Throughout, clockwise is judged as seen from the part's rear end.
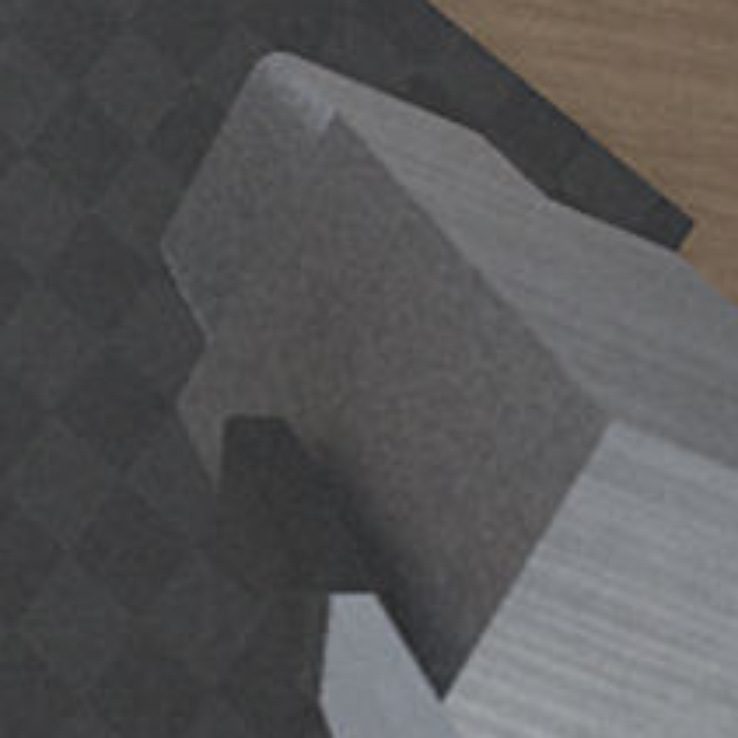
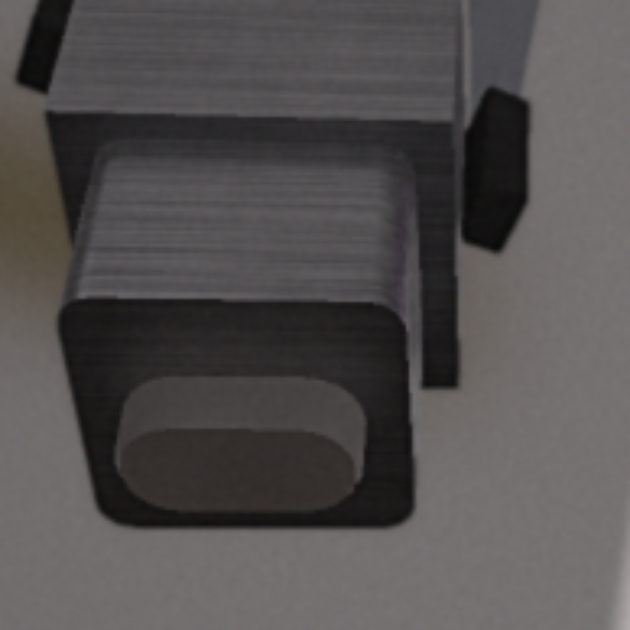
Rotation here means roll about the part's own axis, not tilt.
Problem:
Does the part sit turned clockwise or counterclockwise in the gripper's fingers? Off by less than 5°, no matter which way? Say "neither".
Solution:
clockwise
